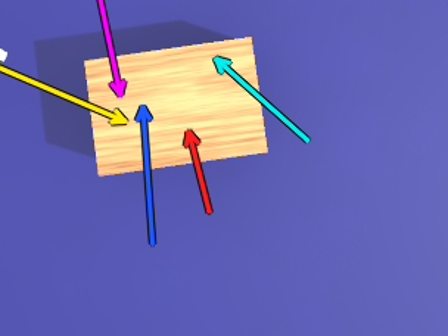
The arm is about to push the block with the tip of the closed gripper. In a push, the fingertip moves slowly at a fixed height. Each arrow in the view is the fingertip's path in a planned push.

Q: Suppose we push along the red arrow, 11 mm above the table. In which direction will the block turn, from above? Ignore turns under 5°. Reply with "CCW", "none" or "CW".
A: none
